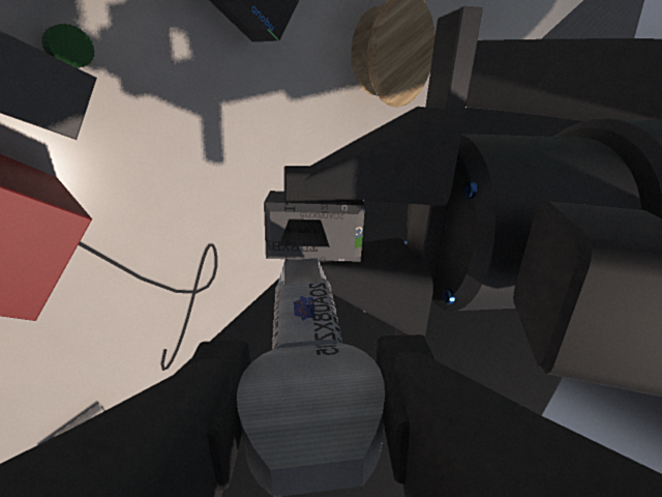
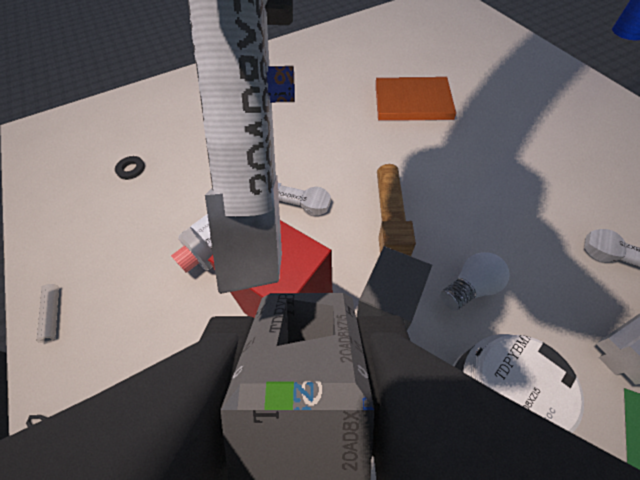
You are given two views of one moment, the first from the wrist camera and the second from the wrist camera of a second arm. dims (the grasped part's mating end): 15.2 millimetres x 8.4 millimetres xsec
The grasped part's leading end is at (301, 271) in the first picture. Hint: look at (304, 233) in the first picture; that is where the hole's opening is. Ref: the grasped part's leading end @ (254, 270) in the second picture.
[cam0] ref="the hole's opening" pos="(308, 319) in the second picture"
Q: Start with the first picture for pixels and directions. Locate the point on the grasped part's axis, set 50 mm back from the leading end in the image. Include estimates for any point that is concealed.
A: (313, 414)
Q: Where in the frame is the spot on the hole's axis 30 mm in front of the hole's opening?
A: (298, 280)
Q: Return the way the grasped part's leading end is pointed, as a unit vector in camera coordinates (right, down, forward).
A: [-0.11, -0.41, 0.91]
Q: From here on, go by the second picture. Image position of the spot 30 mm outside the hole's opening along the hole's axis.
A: (305, 133)
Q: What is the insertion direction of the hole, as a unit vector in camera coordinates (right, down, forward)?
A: [0.01, 0.96, 0.29]
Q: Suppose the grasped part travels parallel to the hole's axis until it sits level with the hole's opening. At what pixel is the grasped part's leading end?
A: (257, 318)
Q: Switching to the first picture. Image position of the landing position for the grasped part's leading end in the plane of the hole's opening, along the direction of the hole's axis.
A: (303, 258)
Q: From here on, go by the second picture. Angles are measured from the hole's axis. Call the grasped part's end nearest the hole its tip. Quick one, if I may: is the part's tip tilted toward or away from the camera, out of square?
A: Away
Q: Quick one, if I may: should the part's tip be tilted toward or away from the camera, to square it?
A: Toward
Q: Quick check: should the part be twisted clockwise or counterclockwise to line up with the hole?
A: clockwise
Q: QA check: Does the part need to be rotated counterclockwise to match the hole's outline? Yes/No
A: No
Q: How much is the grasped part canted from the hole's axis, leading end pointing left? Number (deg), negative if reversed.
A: -1
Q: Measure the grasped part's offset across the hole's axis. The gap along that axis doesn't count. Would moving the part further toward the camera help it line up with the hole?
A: Yes
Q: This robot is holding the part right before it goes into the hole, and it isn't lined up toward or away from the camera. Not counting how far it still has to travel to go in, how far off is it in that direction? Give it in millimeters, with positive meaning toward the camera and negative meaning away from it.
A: -1.4 mm
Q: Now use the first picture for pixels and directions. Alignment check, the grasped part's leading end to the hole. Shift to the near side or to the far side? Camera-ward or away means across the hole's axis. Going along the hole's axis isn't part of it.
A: Near side
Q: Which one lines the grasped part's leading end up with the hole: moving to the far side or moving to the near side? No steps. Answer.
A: Near side
